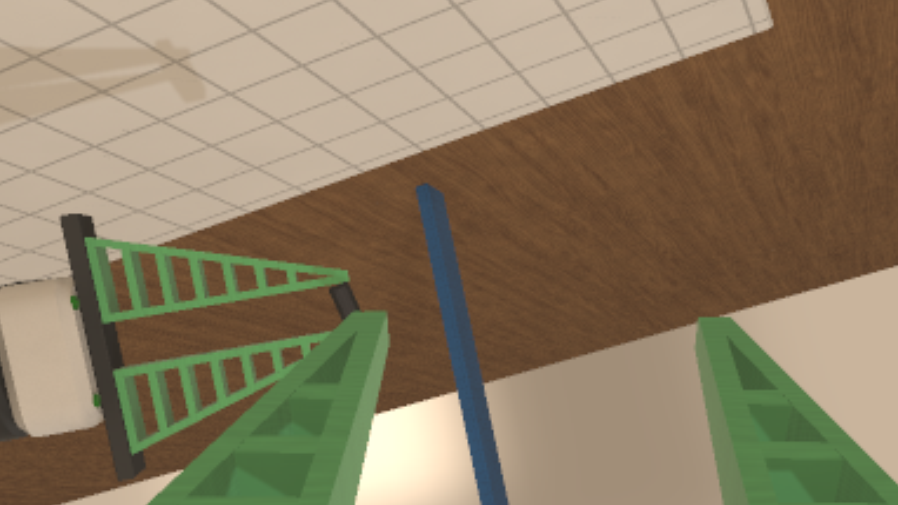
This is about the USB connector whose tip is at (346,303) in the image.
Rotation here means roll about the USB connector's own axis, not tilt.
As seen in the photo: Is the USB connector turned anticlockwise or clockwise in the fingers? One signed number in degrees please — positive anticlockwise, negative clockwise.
13

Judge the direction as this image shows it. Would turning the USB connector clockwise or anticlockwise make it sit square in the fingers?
clockwise

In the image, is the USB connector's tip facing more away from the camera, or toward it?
toward

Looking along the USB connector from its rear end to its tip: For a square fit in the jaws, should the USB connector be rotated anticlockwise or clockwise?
anticlockwise
